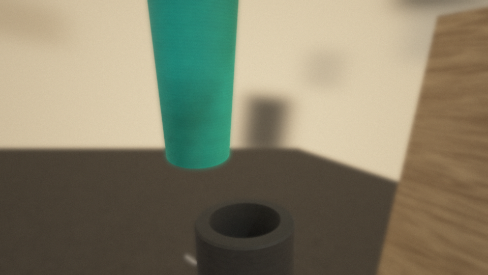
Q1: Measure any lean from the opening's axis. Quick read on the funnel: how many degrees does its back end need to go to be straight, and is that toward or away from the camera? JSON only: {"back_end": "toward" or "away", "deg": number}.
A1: {"back_end": "away", "deg": 14}

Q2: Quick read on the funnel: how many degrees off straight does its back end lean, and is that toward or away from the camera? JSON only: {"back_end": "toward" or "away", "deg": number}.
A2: {"back_end": "toward", "deg": 14}

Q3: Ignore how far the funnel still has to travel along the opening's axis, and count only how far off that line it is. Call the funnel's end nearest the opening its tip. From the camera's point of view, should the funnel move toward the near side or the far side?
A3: Toward the far side.

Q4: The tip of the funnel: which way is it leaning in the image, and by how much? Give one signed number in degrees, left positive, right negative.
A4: 3°

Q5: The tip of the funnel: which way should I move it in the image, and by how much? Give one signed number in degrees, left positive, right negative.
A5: -3°

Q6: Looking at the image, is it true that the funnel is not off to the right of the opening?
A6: Yes

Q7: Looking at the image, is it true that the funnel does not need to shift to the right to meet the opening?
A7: No

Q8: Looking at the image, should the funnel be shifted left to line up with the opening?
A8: No
